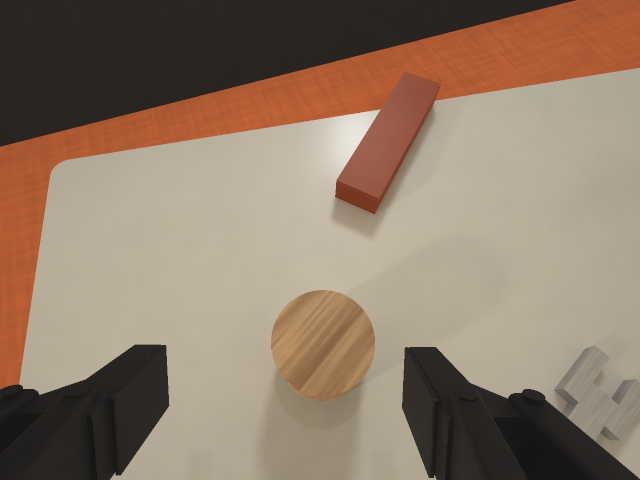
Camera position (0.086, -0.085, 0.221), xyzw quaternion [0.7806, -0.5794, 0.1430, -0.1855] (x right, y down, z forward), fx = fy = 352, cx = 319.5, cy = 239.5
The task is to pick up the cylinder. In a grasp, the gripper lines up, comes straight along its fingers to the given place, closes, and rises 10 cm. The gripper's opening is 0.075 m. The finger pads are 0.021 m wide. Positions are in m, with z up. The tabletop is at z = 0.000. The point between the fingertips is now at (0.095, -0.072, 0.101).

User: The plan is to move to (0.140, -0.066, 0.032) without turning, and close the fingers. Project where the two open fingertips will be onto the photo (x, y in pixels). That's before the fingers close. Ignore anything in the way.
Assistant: (244, 302) and (380, 303)

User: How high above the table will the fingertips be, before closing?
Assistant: 0.032 m

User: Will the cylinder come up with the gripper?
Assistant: Yes
